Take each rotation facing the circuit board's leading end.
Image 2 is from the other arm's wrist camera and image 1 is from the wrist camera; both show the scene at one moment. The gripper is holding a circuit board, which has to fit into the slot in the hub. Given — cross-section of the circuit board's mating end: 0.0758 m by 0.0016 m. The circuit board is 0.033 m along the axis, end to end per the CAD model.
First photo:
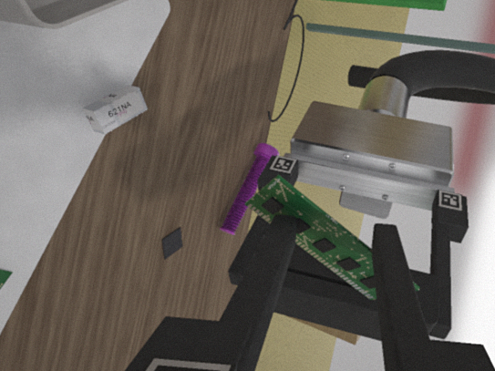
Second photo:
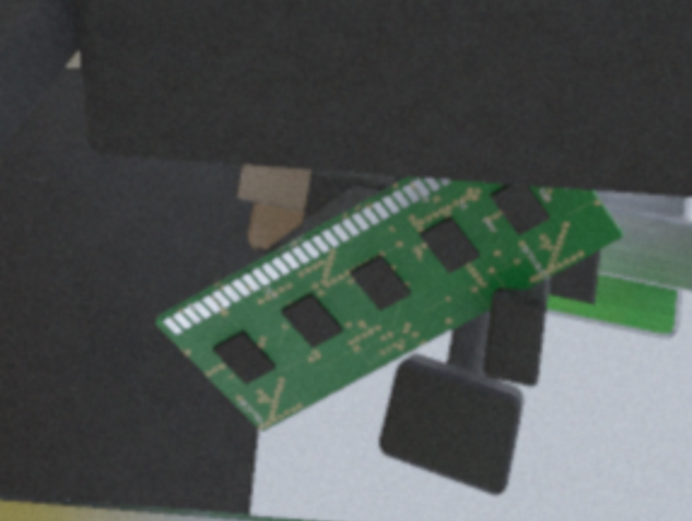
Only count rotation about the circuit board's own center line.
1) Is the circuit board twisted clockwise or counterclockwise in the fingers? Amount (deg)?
Counterclockwise, 21°

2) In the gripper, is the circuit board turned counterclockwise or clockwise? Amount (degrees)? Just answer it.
Counterclockwise, 21°
